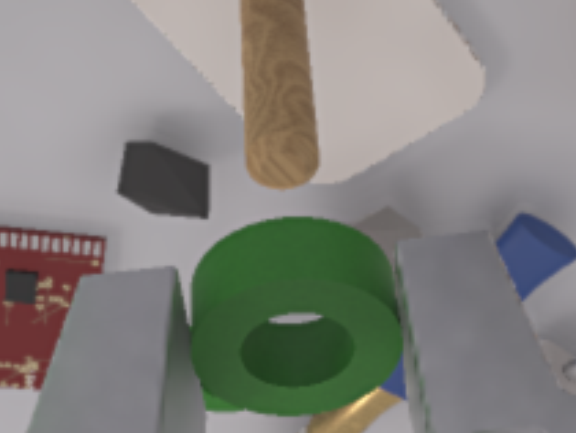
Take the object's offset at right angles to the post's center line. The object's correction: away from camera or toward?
Away from the camera.
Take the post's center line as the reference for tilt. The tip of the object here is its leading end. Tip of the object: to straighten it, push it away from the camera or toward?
Away
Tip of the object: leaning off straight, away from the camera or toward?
Toward
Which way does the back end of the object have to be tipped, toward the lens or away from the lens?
Toward the lens
